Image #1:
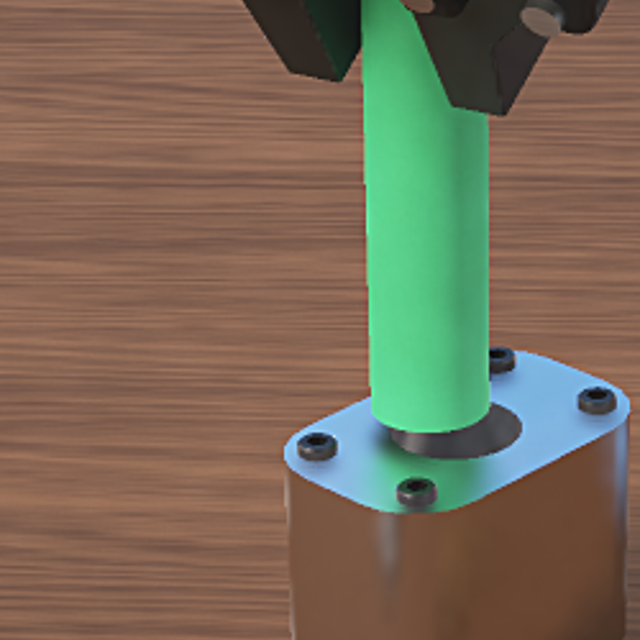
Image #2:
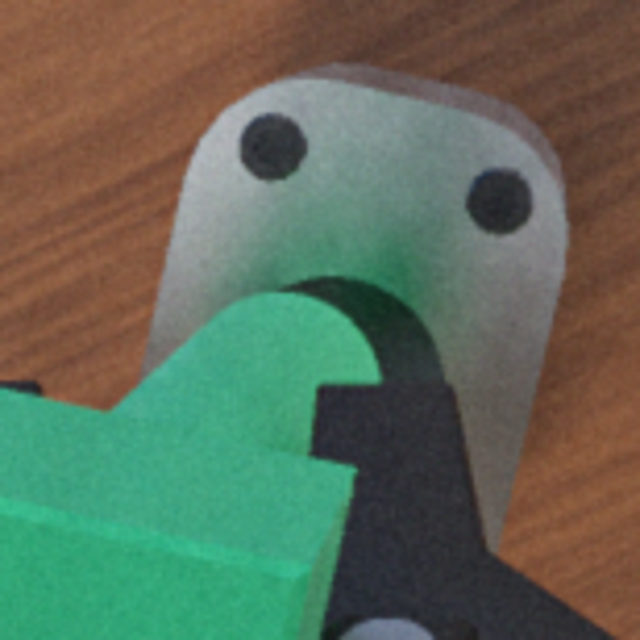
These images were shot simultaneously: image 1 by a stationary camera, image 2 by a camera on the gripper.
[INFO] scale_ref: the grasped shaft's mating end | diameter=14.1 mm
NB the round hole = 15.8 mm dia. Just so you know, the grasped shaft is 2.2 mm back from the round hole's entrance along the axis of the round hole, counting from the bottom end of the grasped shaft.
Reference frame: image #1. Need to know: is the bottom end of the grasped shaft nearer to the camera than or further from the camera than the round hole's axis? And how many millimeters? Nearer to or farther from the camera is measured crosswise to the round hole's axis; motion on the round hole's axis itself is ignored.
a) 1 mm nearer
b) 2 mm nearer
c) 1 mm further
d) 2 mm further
d
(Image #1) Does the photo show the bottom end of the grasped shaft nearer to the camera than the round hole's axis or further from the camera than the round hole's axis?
further
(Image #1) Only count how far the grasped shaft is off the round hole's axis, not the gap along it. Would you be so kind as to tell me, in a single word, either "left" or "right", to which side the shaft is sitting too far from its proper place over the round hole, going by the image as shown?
left
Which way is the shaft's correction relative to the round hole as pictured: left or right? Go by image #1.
Right
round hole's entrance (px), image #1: [455, 428]
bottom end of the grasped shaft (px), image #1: [430, 405]
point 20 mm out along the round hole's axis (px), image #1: [454, 275]
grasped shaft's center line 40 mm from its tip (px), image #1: [425, 88]
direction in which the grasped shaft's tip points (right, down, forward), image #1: [0.04, 0.86, 0.50]
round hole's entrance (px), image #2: [332, 388]
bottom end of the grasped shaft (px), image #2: [279, 394]
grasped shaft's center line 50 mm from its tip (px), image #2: [180, 532]
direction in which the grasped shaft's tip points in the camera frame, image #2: [-0.01, -0.04, 1.00]
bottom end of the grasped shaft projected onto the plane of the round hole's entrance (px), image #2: [282, 389]
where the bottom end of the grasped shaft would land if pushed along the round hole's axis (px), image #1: [430, 421]
